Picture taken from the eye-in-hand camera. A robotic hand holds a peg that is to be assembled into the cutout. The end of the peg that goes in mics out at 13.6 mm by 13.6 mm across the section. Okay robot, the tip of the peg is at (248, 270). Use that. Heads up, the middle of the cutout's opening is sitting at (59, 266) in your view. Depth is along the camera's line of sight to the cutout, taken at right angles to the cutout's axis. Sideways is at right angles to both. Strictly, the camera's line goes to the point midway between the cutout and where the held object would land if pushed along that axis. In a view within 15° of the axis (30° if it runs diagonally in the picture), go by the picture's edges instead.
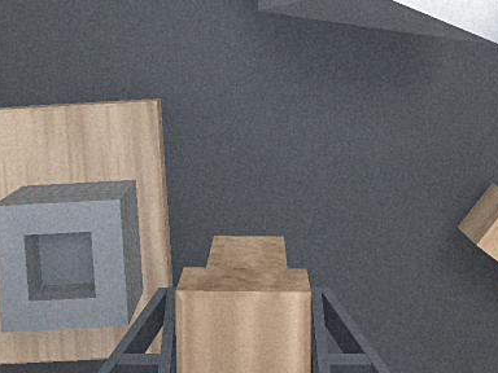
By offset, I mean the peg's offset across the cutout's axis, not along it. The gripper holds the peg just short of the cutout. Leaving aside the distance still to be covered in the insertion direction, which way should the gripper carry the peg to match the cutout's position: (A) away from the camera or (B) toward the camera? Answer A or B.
A
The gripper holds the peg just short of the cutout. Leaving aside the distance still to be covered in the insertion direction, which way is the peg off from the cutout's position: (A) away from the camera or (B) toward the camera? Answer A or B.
B
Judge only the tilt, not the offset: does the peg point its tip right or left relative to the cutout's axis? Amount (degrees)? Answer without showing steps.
Right, 1.0 degrees
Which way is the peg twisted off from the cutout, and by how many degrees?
Clockwise, 3.4°
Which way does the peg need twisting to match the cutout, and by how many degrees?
Counterclockwise, 3.4°
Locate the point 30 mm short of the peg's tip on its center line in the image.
(244, 340)
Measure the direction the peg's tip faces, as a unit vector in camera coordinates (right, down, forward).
[0.03, -0.05, 1.00]
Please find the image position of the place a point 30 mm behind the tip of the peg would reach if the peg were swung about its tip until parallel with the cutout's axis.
(247, 342)
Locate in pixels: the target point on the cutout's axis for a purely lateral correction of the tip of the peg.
(49, 279)
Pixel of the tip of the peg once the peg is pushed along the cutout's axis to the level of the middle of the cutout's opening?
(249, 258)
